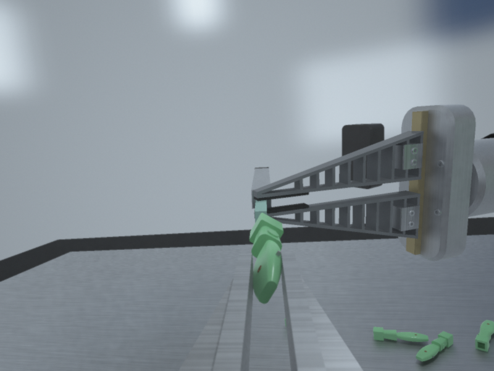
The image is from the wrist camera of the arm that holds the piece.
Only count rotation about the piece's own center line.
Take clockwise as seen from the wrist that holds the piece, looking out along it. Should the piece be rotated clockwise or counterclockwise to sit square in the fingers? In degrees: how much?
counterclockwise, 31°
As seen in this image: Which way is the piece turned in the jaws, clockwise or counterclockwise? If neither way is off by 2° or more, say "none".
clockwise
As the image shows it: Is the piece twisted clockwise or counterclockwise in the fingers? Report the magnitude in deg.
clockwise, 31°
